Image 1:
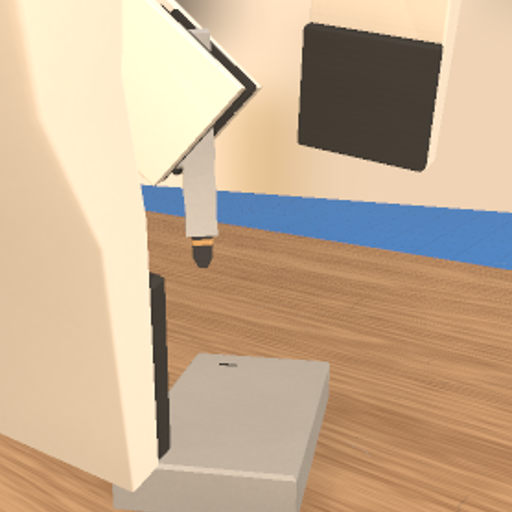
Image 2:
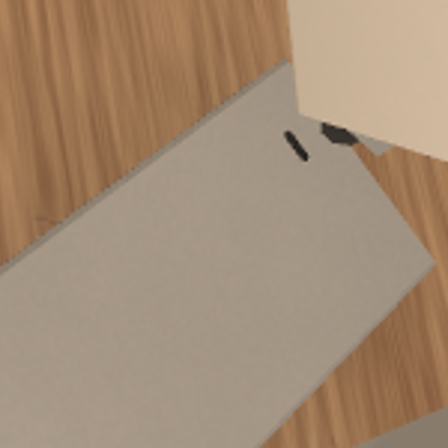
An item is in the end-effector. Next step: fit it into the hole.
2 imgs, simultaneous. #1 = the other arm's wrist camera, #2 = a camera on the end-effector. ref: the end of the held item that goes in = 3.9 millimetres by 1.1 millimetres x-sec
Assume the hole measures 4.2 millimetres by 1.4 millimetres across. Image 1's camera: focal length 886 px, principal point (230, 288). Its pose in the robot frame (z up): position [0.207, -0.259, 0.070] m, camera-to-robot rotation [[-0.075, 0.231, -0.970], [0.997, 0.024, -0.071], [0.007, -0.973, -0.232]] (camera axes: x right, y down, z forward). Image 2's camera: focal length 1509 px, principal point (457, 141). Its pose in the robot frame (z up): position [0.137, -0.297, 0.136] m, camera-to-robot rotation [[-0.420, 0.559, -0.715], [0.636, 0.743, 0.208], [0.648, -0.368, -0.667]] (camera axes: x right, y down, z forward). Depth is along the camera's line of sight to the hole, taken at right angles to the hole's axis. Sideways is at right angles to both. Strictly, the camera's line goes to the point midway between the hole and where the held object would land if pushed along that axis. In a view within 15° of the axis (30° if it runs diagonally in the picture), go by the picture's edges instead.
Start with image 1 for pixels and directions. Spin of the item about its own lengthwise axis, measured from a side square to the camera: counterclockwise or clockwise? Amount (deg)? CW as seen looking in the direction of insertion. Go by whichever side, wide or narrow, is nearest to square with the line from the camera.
Hard to tell from this view: probably between 4.0 deg clockwise and 38.0 deg counterclockwise. I'd look again from closer, or from another side.
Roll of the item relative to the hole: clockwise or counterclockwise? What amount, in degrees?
14.8 deg counterclockwise
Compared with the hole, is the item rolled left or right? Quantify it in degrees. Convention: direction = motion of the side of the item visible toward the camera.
14.8 deg right
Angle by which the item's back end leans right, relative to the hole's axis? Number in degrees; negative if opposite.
-2.2
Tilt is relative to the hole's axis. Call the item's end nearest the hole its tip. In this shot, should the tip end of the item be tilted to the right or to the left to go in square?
It should be tilted to the left.
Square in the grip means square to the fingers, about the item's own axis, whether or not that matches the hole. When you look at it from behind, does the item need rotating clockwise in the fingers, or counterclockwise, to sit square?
clockwise
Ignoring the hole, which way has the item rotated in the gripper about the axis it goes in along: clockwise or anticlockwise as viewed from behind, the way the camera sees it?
anticlockwise
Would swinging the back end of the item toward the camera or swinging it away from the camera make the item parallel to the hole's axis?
Away
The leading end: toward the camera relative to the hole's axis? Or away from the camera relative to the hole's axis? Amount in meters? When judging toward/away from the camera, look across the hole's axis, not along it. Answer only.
0.0195 m toward
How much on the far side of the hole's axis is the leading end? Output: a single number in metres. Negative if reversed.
-0.0195
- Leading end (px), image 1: (203, 267)
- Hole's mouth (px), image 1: (228, 364)
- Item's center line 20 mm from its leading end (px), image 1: (198, 167)
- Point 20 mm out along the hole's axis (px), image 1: (228, 276)
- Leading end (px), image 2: (328, 136)
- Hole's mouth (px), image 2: (296, 145)
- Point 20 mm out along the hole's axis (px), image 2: (405, 76)
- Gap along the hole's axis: 0.0261 m
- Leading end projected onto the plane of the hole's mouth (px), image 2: (180, 228)
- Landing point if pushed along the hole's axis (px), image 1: (203, 395)
